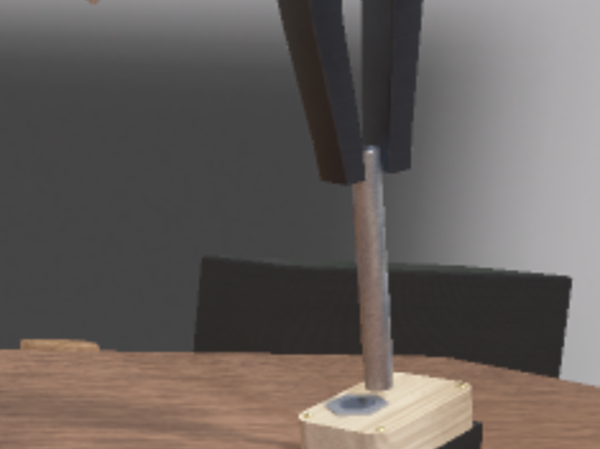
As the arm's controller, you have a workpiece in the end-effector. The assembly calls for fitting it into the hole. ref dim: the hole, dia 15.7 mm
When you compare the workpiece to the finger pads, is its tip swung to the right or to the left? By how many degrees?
left, 1 degree

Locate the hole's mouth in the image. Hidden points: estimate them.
(356, 403)

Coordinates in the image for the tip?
(379, 386)

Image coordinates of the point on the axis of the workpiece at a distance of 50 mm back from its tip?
(372, 277)

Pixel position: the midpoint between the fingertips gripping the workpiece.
(365, 174)

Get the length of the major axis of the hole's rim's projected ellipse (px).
37 px

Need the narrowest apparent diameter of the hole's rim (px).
12 px

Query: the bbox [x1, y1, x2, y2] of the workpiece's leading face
[364, 382, 393, 391]

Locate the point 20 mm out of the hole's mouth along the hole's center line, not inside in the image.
(353, 361)

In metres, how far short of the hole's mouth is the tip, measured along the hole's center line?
0.007 m

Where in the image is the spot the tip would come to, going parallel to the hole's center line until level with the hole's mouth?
(380, 400)

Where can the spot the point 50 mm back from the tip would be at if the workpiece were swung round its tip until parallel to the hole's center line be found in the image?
(371, 278)
